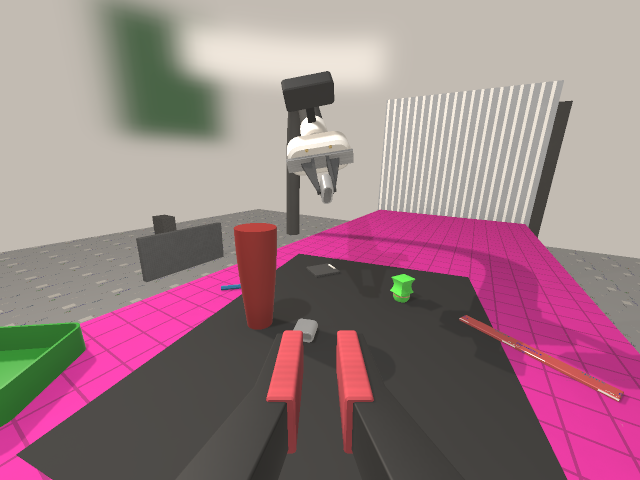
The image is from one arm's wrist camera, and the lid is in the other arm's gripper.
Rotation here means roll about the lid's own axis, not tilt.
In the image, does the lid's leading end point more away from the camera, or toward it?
Toward
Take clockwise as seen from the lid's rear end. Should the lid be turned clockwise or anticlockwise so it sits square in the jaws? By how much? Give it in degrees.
12° clockwise
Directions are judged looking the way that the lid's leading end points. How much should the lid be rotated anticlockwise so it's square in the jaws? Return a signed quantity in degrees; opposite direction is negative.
-12
